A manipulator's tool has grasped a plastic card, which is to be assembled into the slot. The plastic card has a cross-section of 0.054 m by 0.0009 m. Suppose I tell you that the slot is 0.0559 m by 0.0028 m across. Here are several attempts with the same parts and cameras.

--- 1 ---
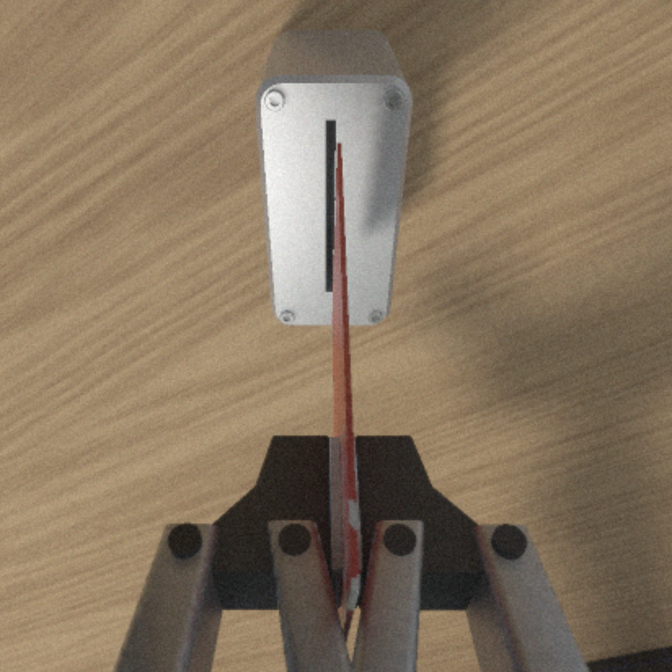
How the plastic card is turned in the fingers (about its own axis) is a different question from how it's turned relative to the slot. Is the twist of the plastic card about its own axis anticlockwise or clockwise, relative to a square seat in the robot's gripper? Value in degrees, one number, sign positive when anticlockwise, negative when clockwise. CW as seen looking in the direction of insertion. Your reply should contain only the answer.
0

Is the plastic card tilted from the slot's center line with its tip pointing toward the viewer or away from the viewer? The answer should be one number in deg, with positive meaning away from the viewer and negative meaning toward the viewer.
-11

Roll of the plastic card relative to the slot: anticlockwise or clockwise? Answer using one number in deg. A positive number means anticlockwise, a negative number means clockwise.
0

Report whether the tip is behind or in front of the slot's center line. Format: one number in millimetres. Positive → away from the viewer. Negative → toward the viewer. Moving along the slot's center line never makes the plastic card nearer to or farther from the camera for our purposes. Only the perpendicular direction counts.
-8.4

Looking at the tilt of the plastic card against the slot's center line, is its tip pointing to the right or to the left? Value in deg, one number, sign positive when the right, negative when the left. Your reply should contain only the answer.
0
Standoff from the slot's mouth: 31.6 mm

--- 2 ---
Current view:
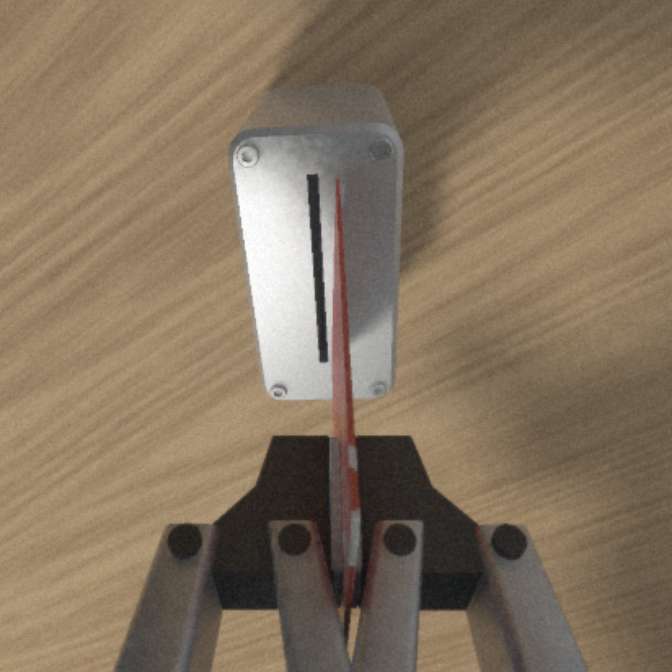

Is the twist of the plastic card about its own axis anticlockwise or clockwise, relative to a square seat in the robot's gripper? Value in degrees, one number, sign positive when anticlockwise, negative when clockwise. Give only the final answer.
0

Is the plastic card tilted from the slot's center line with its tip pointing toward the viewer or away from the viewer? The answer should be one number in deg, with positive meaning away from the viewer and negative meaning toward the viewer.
-6

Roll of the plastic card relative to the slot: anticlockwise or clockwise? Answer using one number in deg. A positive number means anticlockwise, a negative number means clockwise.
-3

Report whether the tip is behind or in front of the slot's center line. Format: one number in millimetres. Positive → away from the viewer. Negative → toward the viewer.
-2.2

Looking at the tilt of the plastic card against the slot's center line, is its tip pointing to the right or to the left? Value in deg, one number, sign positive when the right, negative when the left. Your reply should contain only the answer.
-2
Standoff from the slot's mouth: 3.1 mm

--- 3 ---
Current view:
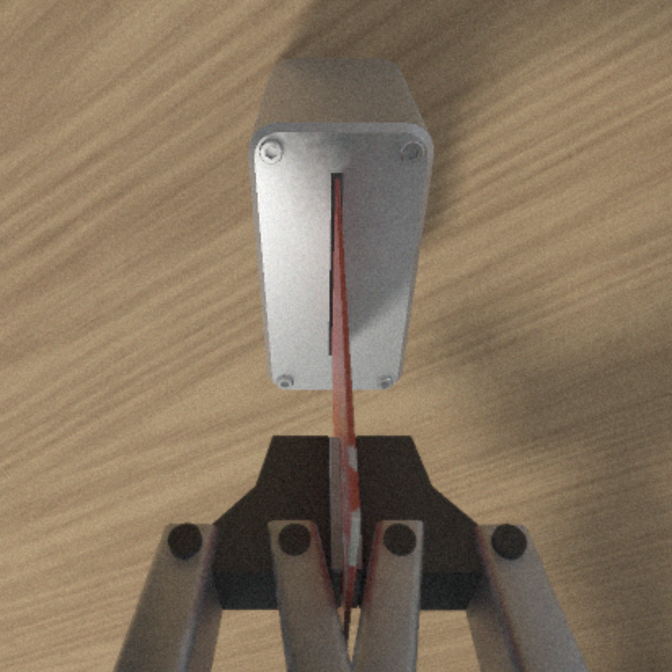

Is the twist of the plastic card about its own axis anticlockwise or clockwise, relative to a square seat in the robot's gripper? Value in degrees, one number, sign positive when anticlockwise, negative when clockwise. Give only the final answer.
0

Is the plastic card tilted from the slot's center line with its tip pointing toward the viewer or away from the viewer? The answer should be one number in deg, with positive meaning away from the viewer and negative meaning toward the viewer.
0

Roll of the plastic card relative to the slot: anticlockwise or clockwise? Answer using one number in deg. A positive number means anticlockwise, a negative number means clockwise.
0

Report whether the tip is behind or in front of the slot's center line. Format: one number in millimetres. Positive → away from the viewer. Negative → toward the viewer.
0.0

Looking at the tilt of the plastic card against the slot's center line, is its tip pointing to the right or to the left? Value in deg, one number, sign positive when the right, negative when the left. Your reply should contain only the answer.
0
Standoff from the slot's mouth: 0.4 mm

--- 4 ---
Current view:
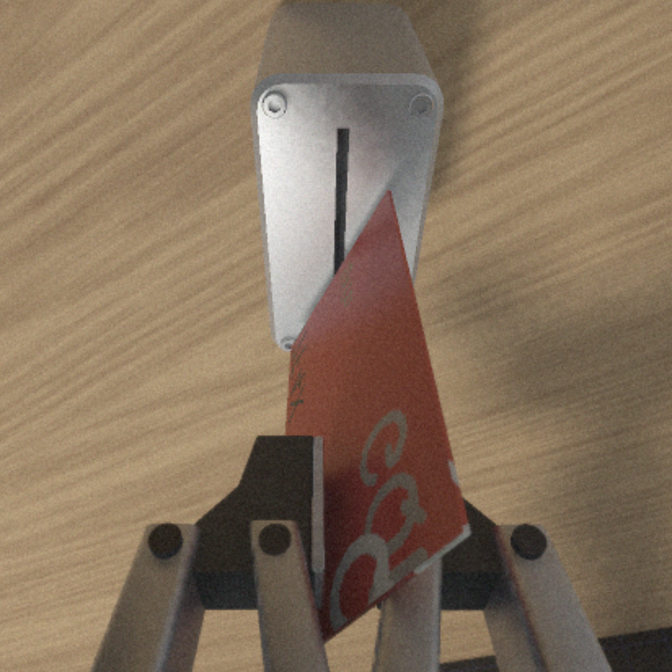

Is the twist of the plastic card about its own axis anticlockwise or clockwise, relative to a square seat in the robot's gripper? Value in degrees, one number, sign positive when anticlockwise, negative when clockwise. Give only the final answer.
-26

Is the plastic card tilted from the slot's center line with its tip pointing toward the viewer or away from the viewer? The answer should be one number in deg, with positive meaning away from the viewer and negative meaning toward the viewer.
4

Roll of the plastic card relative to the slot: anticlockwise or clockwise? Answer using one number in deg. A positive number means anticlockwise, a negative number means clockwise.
-26

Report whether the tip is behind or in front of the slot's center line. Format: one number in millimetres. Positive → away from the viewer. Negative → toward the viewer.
8.8

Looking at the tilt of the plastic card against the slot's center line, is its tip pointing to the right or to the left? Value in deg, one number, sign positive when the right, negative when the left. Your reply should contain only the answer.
0
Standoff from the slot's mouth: 5.5 mm

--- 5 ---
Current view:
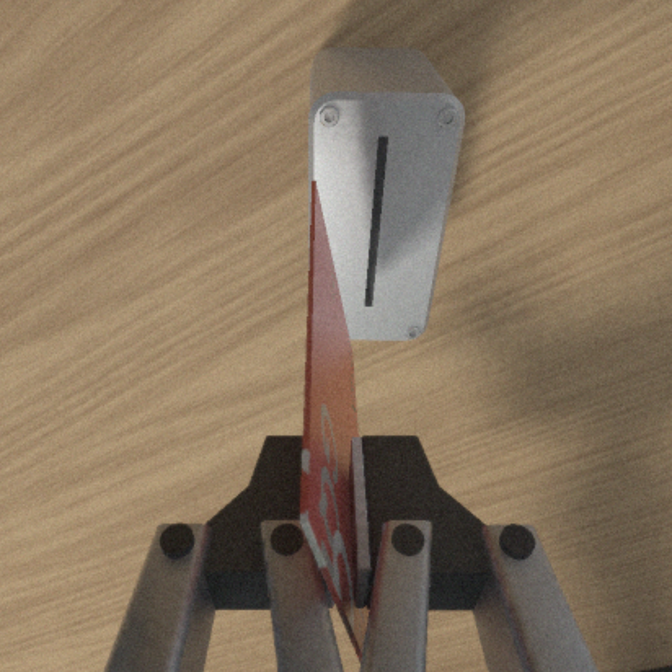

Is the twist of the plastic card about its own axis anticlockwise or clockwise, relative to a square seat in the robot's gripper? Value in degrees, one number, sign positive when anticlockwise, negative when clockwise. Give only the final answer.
11

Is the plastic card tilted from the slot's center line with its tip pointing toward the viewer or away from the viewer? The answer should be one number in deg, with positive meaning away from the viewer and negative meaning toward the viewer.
-1

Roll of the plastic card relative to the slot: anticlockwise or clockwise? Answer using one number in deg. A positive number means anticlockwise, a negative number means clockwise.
12

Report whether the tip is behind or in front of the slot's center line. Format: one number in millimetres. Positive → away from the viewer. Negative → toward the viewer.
-2.5

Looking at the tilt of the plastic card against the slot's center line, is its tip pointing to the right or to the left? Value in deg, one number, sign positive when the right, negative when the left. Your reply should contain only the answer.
0
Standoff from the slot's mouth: 27.3 mm
